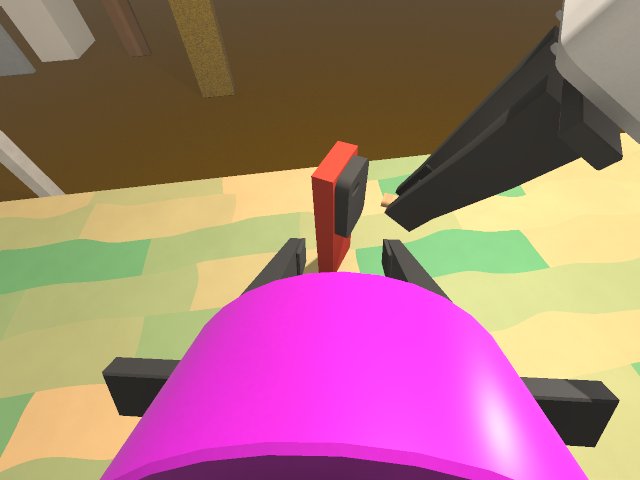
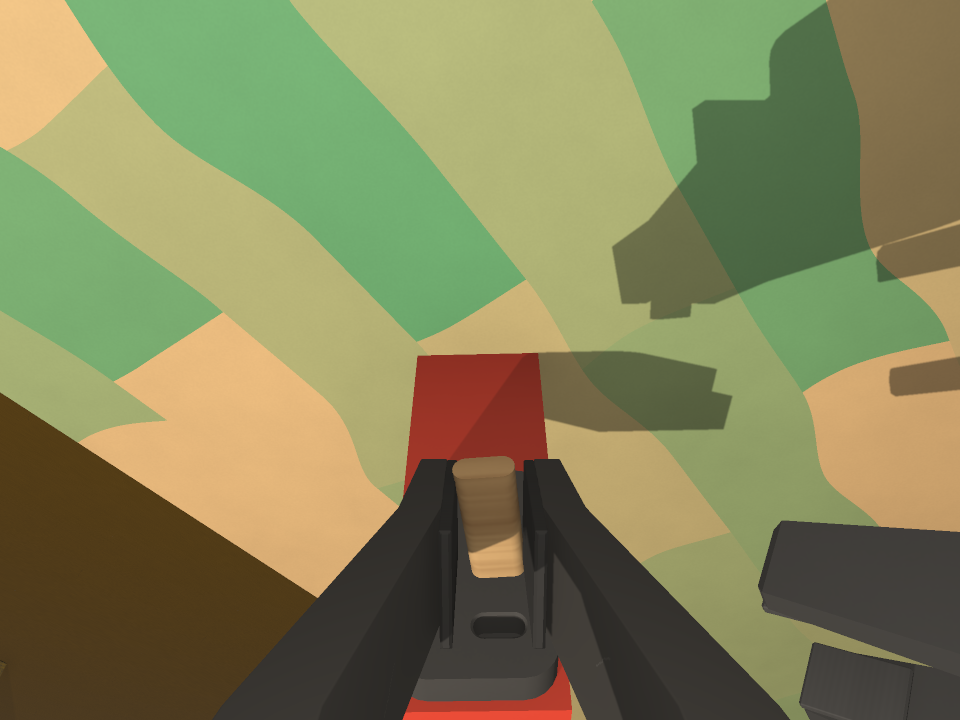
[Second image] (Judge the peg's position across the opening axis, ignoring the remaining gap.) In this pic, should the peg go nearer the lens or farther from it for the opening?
Nearer
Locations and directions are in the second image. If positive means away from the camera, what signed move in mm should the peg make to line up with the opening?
-2 mm
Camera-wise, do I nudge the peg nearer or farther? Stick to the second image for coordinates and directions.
nearer
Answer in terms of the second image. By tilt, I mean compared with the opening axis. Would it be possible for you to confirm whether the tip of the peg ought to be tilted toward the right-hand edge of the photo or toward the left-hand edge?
It ought to be tilted toward the left-hand edge.
